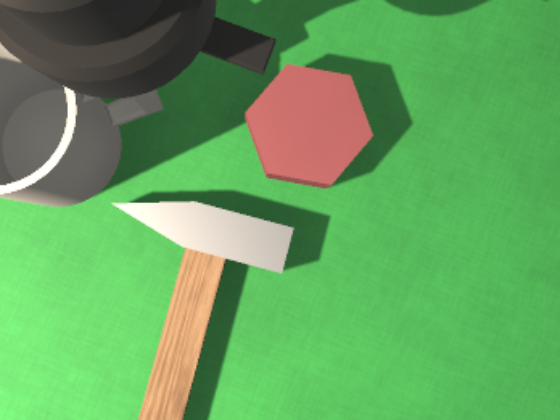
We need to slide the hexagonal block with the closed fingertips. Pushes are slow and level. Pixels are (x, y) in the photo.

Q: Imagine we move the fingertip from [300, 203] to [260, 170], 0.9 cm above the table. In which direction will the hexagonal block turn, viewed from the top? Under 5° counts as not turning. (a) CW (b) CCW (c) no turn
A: a
